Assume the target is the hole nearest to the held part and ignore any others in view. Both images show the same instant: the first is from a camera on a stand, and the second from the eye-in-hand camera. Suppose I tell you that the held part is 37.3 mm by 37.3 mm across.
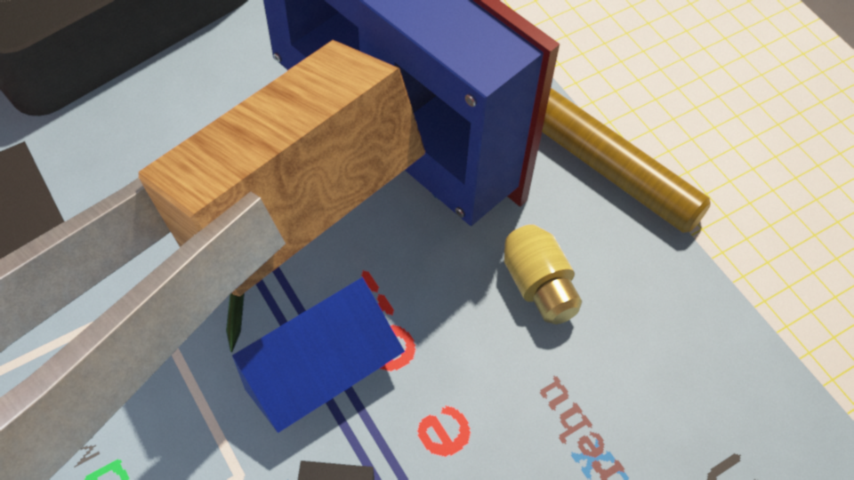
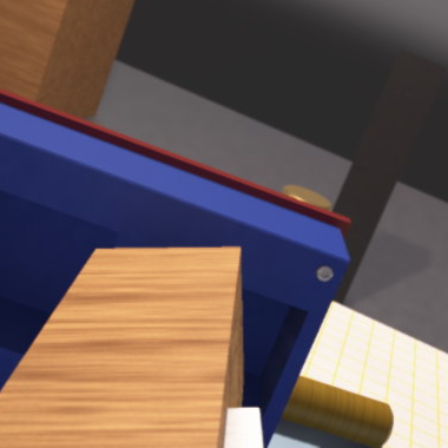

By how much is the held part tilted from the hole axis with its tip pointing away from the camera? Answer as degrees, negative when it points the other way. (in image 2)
0
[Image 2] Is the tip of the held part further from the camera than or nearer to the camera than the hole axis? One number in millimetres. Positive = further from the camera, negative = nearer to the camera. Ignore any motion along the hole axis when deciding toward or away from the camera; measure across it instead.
-12.2
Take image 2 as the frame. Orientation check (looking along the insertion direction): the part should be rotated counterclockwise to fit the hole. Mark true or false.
False
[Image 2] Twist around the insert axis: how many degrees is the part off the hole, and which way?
22°, counterclockwise
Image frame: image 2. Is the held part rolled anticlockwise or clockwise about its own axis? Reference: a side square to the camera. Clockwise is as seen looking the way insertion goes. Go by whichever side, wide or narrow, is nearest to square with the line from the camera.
Anticlockwise
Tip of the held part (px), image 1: (381, 95)
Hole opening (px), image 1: (430, 125)
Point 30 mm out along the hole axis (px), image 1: (370, 171)
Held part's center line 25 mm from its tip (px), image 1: (328, 133)
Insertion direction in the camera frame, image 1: [0.71, -0.60, 0.37]
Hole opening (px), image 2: (221, 347)
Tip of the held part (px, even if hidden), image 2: (172, 312)
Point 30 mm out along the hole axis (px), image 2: (214, 407)
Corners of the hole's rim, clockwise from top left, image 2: (180, 266), (308, 311), (259, 424), (136, 382)
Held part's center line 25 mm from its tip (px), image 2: (157, 359)
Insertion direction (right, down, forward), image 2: [-0.02, -0.24, 0.97]
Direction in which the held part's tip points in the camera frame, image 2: [0.00, -0.23, 0.97]
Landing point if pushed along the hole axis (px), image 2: (176, 298)
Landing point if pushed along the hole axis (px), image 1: (398, 82)
